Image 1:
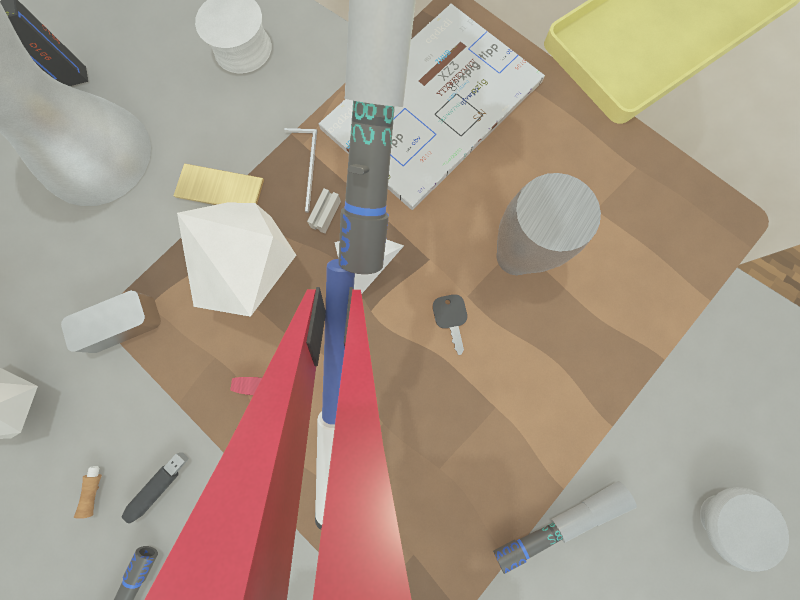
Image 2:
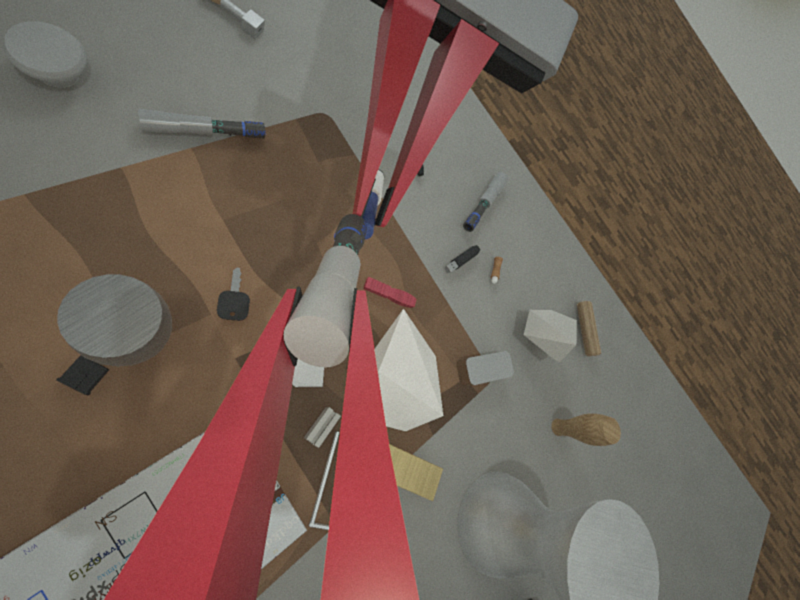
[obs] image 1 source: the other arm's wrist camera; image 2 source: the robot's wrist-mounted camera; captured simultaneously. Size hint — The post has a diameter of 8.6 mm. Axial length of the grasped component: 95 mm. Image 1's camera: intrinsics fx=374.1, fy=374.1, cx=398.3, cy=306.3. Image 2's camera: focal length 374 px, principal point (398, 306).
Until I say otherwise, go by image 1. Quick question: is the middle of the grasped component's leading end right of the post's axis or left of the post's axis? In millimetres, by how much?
Right, 6 mm

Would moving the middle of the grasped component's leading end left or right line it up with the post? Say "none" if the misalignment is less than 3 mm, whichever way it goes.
Left

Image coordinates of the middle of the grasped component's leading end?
(360, 264)

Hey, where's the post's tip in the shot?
(341, 263)

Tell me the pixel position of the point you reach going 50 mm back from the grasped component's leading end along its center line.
(376, 70)

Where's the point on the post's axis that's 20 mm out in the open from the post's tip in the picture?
(344, 196)

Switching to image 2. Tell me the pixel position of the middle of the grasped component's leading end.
(352, 227)

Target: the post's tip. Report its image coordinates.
(364, 231)

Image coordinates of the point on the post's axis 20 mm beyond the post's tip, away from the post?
(361, 246)

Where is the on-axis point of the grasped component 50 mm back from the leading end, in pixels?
(339, 270)

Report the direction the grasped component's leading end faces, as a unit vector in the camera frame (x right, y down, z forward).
[-0.01, -0.50, 0.87]

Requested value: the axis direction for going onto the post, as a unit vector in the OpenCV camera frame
[-0.01, -0.50, 0.87]

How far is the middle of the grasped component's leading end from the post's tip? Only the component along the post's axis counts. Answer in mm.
0 mm

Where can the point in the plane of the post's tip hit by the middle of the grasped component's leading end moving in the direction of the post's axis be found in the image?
(352, 227)

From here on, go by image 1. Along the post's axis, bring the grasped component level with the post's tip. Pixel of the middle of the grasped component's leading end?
(360, 265)
